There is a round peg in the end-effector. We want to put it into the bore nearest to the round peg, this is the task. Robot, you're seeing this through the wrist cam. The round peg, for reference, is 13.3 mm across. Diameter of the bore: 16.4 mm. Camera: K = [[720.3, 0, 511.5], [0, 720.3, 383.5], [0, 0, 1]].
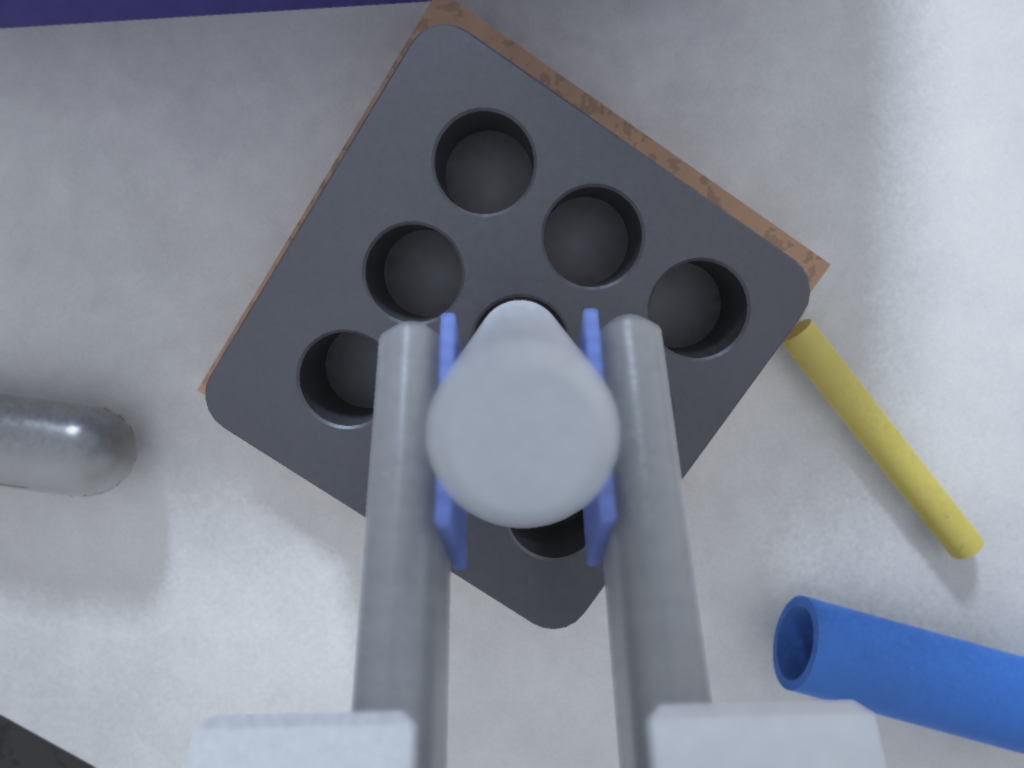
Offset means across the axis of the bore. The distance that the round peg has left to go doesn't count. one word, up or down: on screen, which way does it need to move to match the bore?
down
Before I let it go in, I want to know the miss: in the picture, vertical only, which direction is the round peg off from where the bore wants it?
Up
